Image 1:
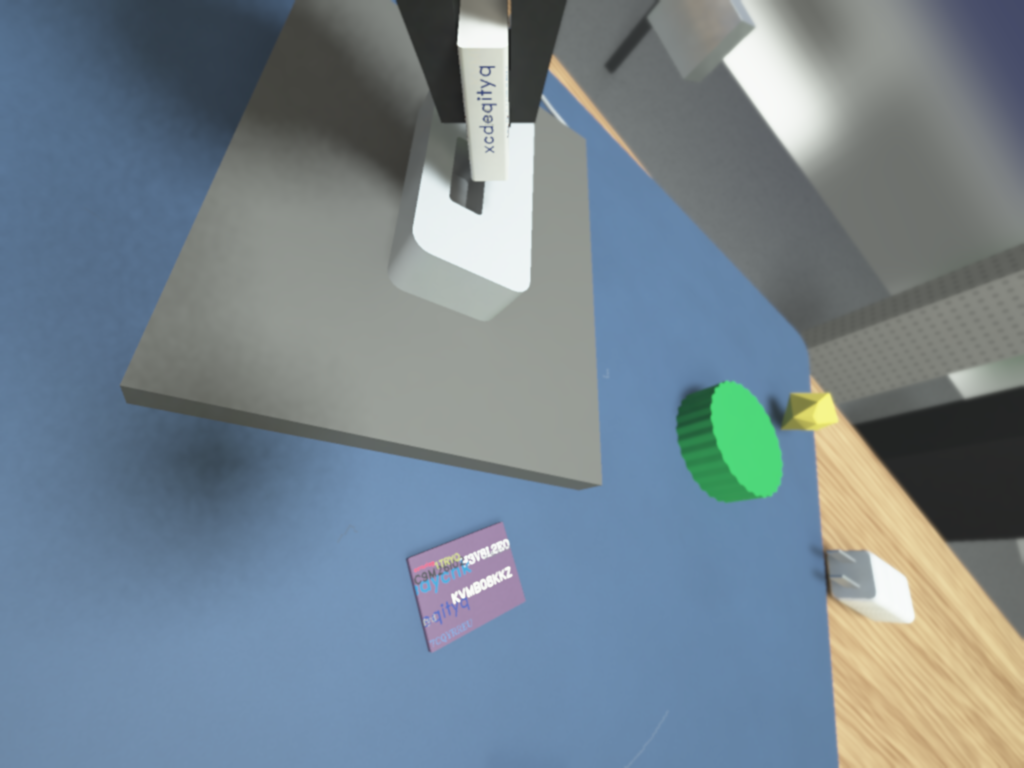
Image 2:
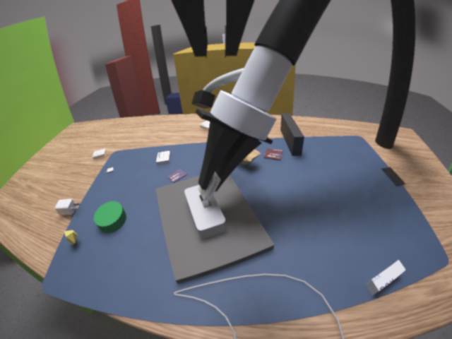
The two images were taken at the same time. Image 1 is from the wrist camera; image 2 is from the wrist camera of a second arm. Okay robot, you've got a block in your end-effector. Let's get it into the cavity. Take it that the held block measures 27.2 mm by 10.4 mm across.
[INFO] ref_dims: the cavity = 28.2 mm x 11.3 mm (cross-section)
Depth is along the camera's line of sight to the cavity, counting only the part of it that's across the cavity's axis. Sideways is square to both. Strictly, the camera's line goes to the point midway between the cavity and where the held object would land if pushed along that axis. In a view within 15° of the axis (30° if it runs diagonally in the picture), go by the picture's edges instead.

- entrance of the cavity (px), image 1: x=469, y=175
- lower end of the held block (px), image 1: x=490, y=145
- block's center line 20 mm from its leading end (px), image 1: x=487, y=75
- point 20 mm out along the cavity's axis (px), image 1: x=504, y=125
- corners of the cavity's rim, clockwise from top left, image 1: x=457, y=135, x=487, y=153, x=482, y=217, x=448, y=199
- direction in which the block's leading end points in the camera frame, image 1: [0.00, 0.37, 0.93]
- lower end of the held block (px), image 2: x=203, y=194
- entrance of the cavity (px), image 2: x=205, y=200
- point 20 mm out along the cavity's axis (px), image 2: x=203, y=190
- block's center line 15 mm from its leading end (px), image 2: x=207, y=185
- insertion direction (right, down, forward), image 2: [0.07, 0.78, 0.62]
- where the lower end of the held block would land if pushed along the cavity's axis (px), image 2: x=204, y=200
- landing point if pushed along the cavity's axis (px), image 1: x=470, y=175
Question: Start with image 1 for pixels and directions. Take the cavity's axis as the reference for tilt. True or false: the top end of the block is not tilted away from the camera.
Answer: True
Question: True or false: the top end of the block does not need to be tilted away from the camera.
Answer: False
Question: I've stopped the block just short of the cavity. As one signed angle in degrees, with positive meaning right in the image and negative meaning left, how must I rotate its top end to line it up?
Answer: 30°
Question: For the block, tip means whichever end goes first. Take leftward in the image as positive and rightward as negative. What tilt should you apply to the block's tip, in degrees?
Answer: 30°
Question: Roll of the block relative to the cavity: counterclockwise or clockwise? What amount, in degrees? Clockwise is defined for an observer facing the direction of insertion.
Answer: 3° counterclockwise
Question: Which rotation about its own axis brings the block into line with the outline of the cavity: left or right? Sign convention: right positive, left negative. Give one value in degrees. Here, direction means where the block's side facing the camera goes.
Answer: -3
